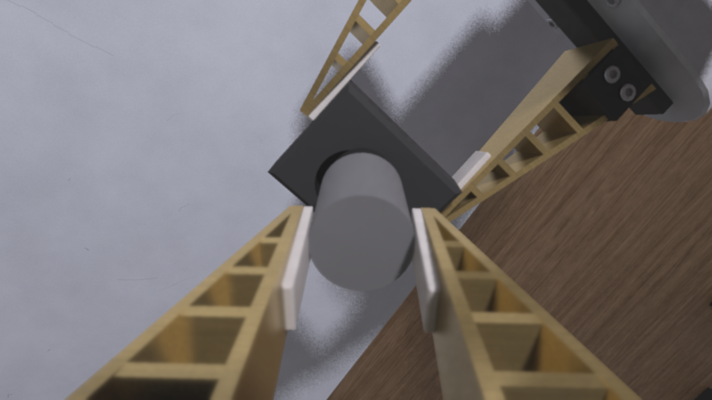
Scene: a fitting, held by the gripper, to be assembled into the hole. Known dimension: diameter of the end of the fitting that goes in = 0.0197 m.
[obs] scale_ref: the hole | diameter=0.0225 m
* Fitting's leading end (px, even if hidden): [361, 178]
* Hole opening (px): [350, 185]
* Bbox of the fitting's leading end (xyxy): [331, 148, 391, 205]
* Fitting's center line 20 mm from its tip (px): [361, 202]
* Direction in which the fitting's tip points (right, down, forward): [0.01, -0.37, 0.93]
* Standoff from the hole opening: 0.6 mm
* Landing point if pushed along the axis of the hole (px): [361, 177]

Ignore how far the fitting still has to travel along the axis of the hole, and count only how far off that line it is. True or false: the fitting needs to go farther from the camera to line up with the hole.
True

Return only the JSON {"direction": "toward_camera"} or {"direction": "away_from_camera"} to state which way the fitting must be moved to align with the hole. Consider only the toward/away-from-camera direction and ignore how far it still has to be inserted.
{"direction": "away_from_camera"}

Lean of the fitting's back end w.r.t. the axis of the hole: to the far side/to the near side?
Far side

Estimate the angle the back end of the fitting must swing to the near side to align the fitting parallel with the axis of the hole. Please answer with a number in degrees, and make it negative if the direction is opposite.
+2.6
